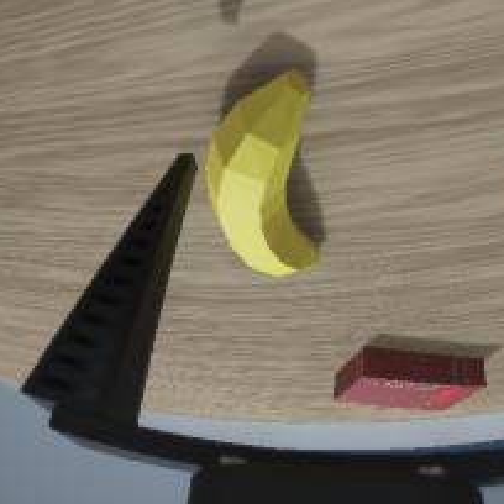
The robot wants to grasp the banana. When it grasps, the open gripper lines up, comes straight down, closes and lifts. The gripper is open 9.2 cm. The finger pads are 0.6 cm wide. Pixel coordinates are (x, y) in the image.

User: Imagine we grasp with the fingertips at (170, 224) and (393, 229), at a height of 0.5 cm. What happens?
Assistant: It's held firmly, and lifts cleanly.
